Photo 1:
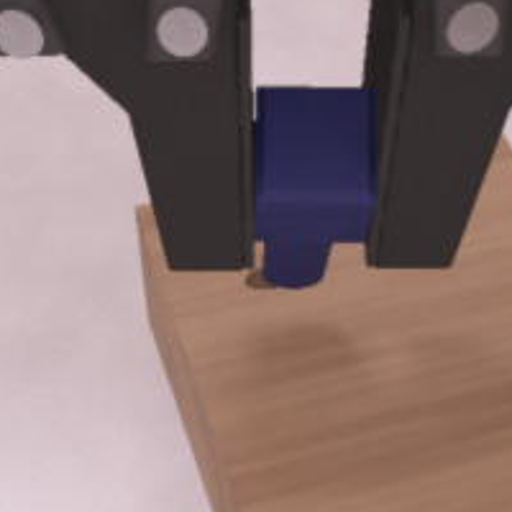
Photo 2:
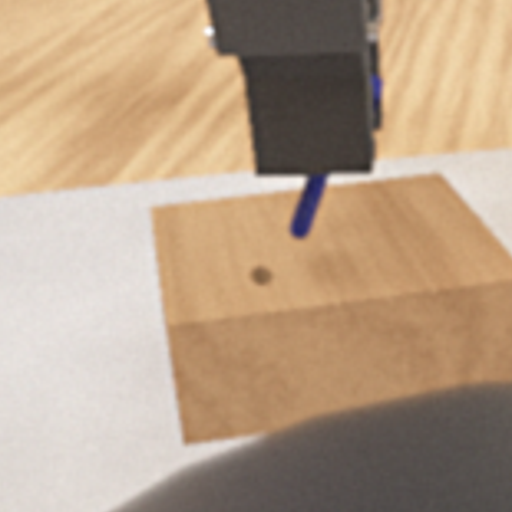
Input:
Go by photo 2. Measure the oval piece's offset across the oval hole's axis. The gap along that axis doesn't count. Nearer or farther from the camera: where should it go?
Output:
nearer
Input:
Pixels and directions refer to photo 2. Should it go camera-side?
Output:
Yes.
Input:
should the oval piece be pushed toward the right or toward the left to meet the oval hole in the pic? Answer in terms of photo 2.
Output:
toward the left
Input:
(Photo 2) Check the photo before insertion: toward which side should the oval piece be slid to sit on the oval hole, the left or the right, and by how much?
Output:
The left, 9.1 mm
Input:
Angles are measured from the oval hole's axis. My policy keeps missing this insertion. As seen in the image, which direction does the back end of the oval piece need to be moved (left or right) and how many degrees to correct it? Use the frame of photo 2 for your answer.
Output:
Left, 20.7 degrees
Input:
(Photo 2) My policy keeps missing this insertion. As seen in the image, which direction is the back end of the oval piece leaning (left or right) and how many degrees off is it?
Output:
Right, 20.7 degrees
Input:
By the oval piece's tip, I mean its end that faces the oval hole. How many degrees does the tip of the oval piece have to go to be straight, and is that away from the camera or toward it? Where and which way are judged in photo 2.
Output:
3.9°, toward the camera
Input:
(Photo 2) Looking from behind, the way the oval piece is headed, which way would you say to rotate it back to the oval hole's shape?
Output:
Counterclockwise.
